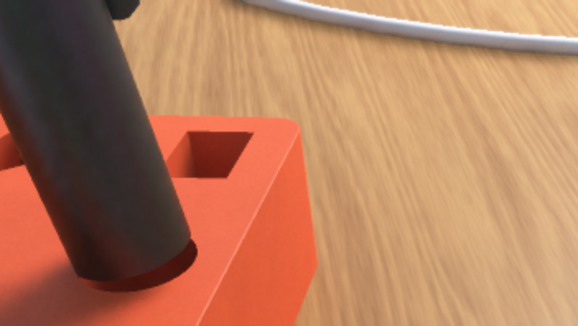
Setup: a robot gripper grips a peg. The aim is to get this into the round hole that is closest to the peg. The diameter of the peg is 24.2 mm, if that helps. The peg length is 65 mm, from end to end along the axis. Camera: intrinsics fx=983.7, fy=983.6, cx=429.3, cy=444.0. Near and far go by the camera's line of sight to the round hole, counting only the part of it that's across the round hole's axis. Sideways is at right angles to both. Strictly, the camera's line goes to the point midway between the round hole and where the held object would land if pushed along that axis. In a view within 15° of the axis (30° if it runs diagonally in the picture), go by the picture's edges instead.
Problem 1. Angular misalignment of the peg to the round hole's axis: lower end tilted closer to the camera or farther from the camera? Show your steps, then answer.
Lower end at (132, 248)
30 mm back along its center line: (71, 103)
If it were straight, that would be at (92, 102)
The difference has a component of 4.5 px farther from the camera
At about 2.14 px/mm, that's 4.5 / 2.14 = 2.1 mm
Its tail end leans asin(2.1 / 30) = 4° that way, so its lower end points closer to the camera
Answer: Closer
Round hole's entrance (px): (137, 258)
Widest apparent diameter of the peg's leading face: 122 px
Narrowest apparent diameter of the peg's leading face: 51 px
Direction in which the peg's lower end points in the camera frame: [0.17, 0.75, 0.64]
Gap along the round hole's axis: 2.9 mm
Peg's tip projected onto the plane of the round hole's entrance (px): (135, 260)
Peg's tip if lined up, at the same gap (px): (133, 246)
